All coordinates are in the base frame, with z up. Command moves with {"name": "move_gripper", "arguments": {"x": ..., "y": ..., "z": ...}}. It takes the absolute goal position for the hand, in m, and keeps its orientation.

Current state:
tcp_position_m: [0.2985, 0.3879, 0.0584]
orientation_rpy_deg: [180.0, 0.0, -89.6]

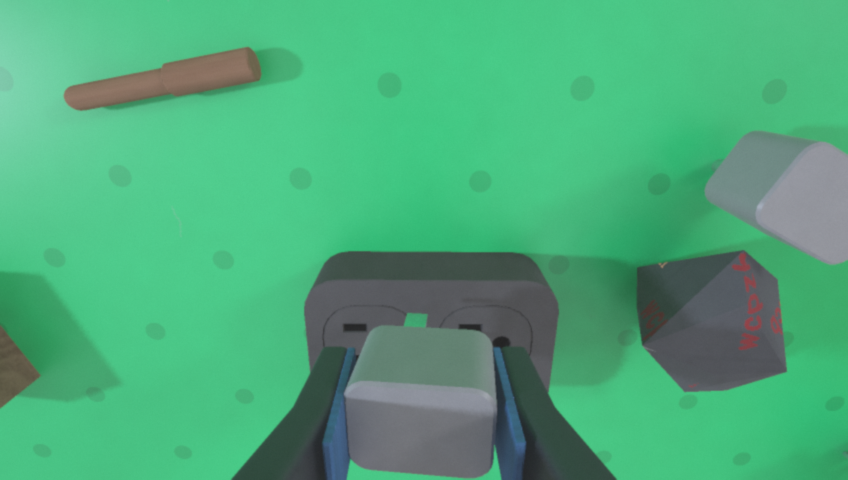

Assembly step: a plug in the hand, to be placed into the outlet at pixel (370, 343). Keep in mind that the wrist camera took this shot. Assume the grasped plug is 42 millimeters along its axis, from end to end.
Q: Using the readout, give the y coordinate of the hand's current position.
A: 0.3879 m
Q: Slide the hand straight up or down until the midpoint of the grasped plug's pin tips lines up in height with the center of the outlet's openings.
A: {"name": "move_gripper", "arguments": {"x": 0.2985, "y": 0.3879, "z": 0.0459}}
